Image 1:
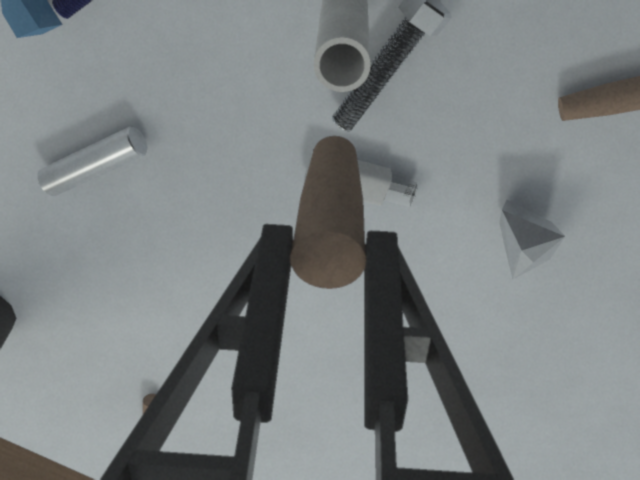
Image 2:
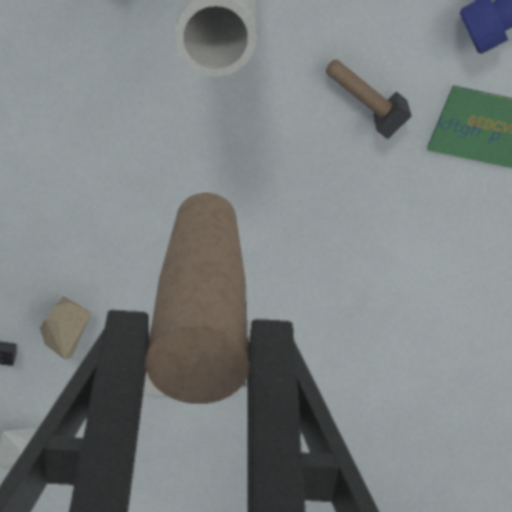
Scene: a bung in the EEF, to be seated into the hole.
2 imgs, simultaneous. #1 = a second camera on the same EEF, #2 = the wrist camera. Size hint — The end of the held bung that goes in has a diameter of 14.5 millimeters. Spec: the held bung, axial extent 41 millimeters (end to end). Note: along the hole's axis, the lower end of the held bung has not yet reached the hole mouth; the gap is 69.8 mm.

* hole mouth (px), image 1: (341, 65)
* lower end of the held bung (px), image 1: (334, 154)
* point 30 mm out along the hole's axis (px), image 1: (340, 104)
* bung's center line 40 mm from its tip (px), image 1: (328, 257)
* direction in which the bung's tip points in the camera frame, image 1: [0.05, -0.63, 0.78]
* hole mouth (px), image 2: (215, 38)
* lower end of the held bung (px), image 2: (206, 218)
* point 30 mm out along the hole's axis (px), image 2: (210, 94)
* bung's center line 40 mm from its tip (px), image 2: (197, 361)
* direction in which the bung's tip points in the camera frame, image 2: [0.05, -0.63, 0.78]
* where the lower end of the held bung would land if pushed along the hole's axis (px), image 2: (218, 58)
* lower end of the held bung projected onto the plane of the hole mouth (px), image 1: (340, 50)
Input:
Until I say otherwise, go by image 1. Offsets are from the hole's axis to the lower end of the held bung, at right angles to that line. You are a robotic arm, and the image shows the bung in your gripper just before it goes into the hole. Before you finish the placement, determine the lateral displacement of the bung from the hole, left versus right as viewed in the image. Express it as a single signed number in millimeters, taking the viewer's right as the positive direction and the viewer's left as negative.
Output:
-1 mm
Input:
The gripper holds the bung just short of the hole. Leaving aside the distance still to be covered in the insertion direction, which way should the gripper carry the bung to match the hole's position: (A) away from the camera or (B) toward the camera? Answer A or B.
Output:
A
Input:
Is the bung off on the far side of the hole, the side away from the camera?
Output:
No
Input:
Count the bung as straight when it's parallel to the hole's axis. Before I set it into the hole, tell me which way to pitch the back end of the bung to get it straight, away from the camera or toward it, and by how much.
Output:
Toward the camera by 2°
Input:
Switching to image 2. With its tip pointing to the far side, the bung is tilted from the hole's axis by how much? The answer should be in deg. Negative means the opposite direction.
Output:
+2
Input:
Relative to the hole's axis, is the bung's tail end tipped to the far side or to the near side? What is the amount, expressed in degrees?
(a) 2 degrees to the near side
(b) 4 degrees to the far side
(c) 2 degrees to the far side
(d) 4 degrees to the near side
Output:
a
